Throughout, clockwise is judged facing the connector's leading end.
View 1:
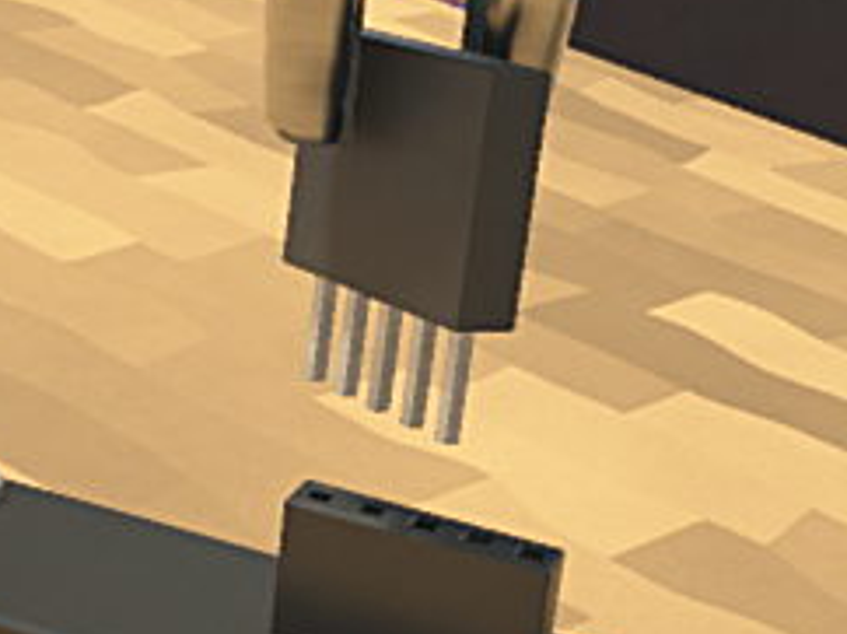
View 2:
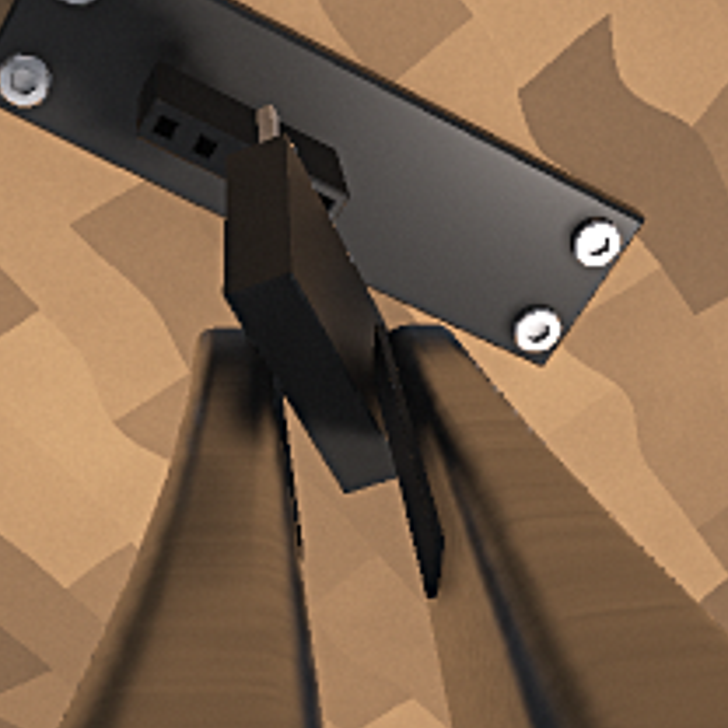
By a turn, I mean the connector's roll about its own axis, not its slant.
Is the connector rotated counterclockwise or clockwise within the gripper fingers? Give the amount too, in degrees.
clockwise, 26°
